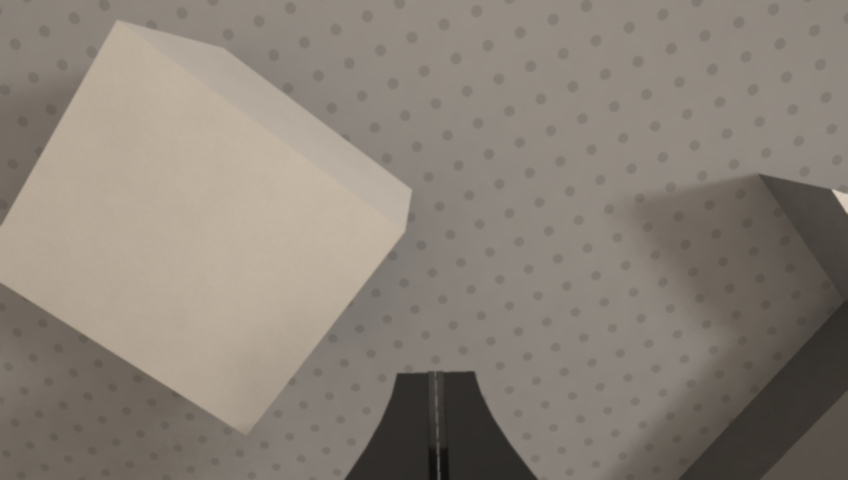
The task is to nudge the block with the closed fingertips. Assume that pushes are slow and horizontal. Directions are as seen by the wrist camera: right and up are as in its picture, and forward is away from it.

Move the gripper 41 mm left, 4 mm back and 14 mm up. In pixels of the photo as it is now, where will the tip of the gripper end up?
(257, 332)

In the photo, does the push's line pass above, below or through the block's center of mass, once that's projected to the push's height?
Below it

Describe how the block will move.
It slides, and turns clockwise by about 20° (seen from above).

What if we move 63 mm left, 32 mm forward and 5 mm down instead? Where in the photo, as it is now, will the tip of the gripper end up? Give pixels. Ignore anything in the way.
(221, 373)

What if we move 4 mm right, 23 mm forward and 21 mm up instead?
(447, 290)

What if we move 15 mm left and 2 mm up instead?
(371, 382)
